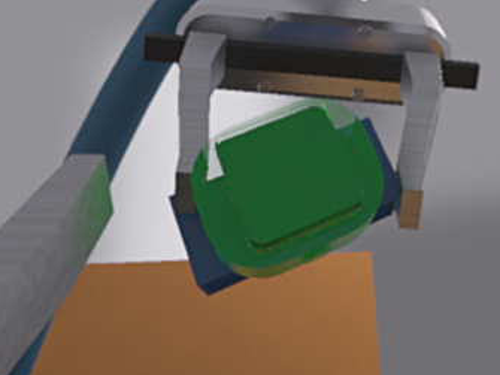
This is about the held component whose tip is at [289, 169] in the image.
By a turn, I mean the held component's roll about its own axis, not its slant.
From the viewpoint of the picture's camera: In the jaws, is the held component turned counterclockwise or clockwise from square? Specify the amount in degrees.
counterclockwise, 27°
